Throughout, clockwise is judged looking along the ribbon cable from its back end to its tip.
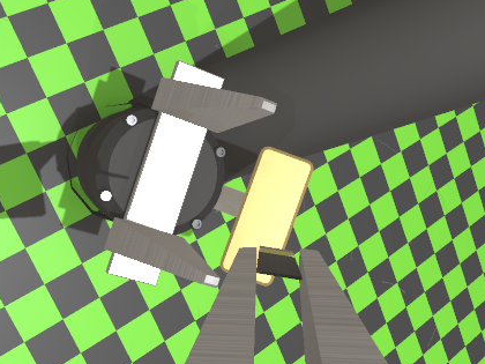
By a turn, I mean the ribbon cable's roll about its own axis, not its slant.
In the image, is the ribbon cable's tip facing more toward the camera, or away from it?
Away
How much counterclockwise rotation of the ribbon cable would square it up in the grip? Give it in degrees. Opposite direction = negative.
7
